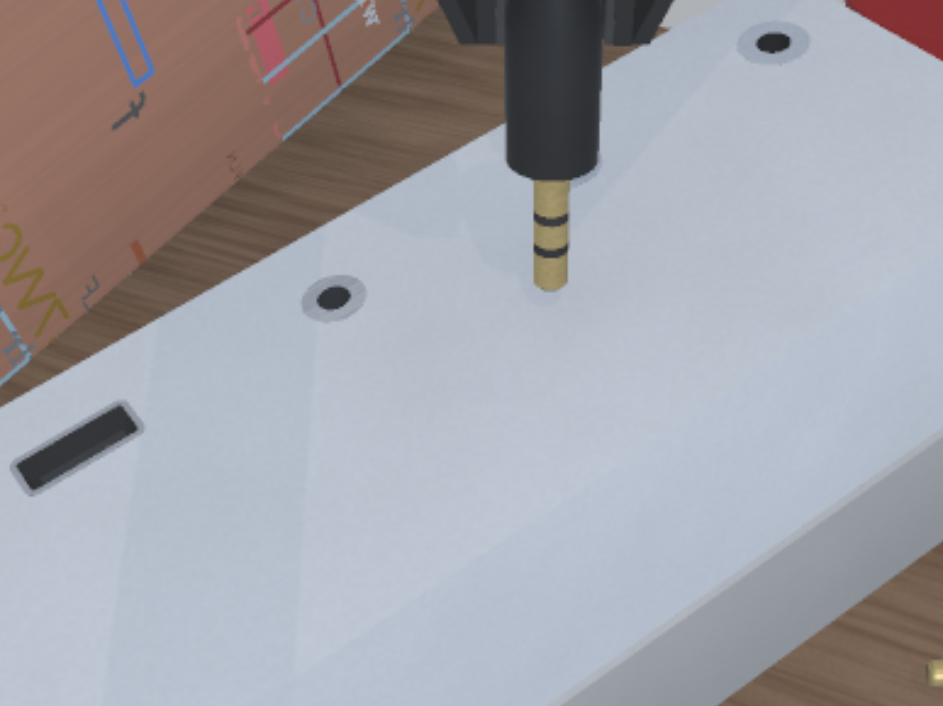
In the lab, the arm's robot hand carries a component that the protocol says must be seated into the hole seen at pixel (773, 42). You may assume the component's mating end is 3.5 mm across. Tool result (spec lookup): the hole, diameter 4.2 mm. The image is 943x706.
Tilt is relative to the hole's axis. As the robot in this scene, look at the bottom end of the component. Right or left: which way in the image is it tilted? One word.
left
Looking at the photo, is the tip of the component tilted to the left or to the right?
To the left.
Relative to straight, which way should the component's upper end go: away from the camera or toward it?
Its upper end should go toward the camera.
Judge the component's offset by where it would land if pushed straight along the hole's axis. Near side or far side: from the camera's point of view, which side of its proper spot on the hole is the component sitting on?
Near side
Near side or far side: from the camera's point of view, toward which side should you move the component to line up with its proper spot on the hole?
Far side
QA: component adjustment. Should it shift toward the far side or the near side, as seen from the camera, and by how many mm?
Far side, 41.2 mm
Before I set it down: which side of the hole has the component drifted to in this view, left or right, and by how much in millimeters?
Left, 25.8 millimeters
